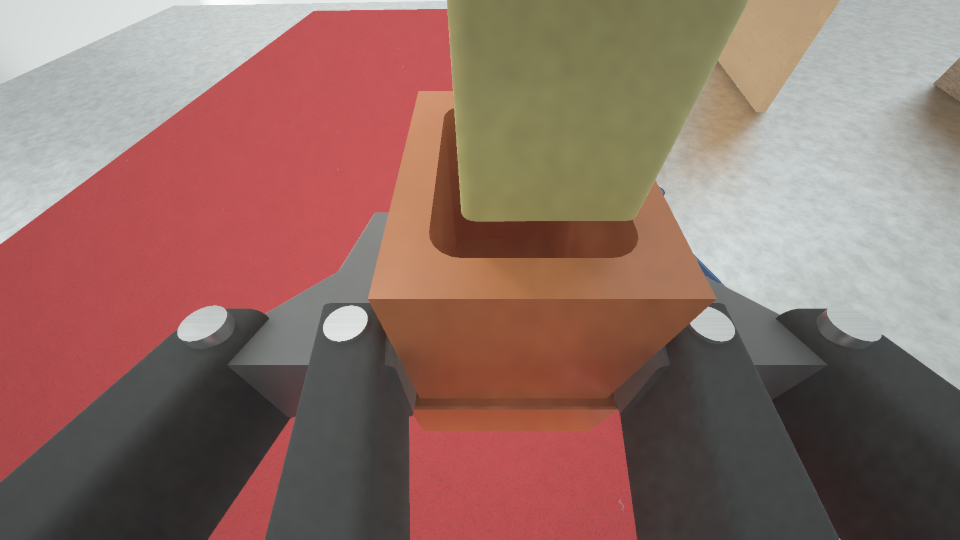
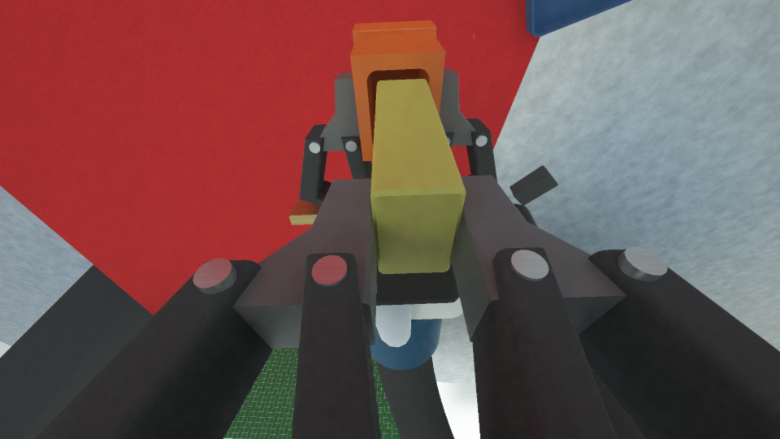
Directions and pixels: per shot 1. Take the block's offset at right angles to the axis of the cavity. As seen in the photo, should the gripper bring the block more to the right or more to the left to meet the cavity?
It should bring it more to the left.

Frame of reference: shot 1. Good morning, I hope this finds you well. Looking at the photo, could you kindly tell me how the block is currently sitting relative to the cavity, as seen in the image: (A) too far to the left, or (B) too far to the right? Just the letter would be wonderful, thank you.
B
